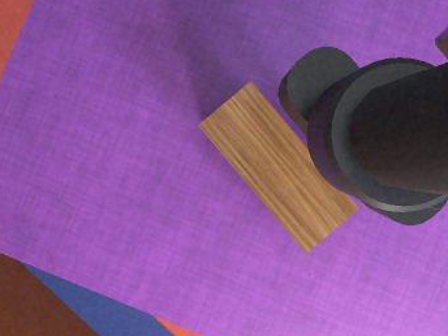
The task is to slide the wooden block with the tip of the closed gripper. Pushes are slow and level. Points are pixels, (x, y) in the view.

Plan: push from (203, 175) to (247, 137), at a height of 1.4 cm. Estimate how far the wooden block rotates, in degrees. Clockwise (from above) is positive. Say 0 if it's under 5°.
22
